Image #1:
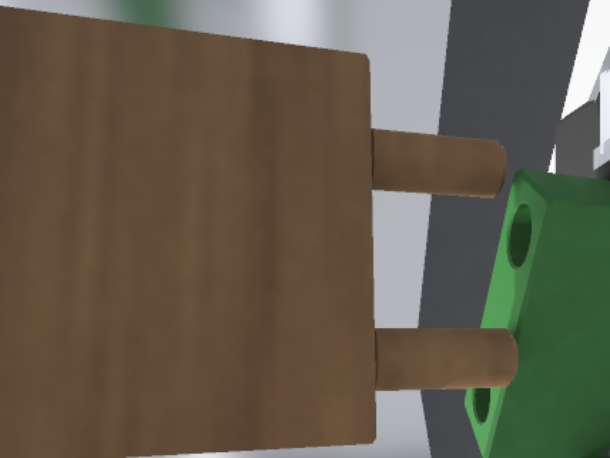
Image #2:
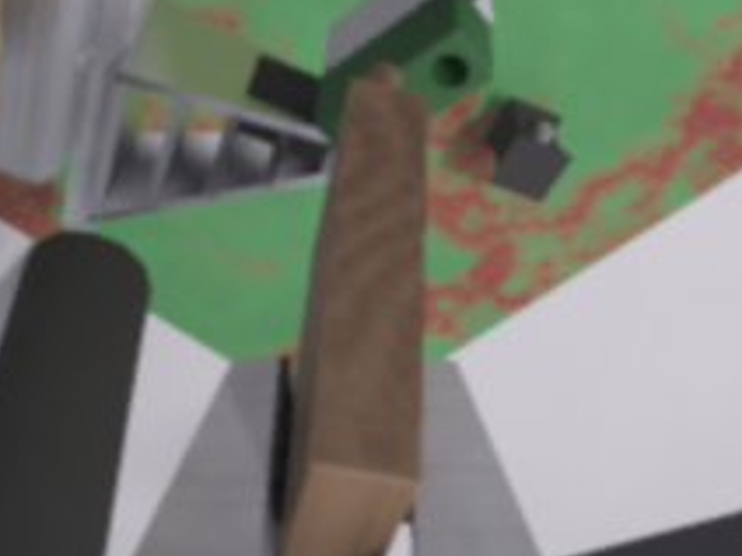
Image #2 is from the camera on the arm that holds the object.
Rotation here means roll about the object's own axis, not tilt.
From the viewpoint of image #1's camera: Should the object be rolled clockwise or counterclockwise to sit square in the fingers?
counterclockwise
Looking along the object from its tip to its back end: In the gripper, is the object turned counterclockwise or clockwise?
counterclockwise
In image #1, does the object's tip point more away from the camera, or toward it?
away
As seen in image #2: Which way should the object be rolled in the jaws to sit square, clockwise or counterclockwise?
counterclockwise
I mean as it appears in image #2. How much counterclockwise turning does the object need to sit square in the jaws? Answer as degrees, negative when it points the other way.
12
